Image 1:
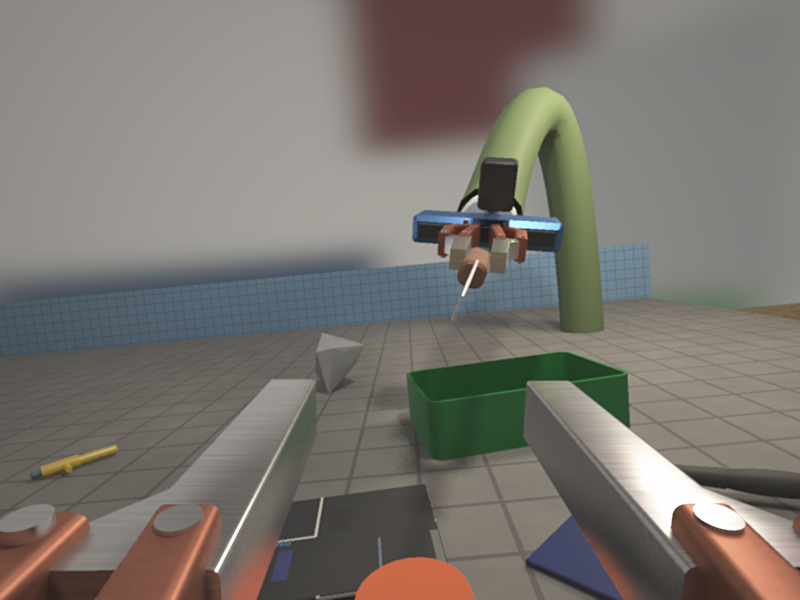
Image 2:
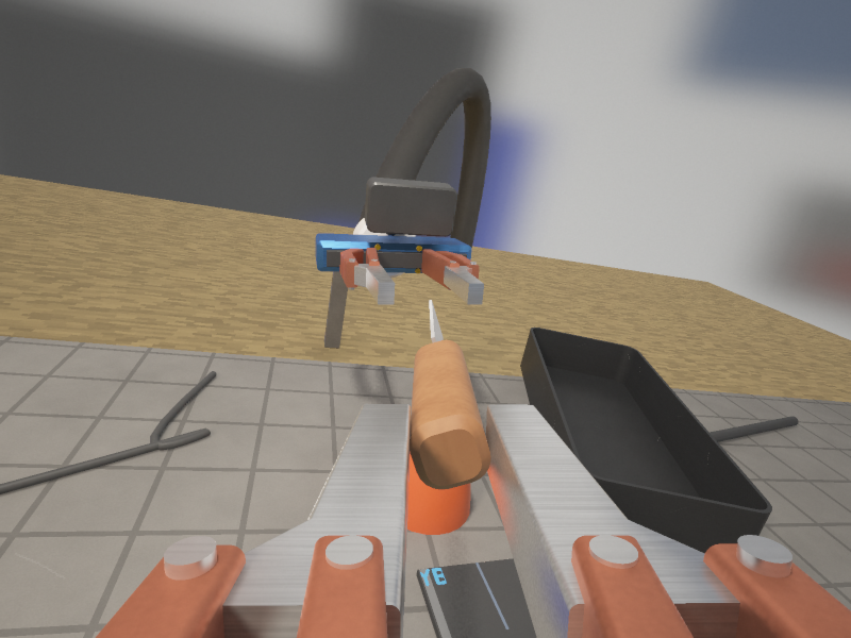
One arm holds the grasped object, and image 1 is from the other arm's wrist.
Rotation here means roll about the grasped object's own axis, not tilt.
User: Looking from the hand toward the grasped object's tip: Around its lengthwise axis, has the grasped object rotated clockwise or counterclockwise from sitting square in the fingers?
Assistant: Counterclockwise
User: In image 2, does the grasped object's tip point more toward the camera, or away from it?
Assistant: Away
